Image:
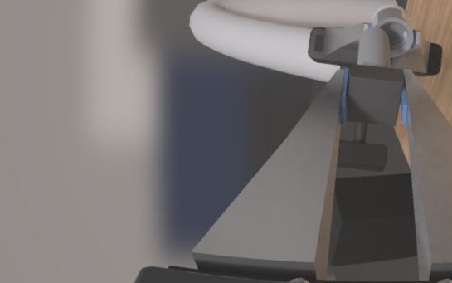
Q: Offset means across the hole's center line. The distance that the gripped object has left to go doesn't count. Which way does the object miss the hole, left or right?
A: left
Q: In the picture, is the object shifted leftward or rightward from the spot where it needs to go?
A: It's shifted leftward.
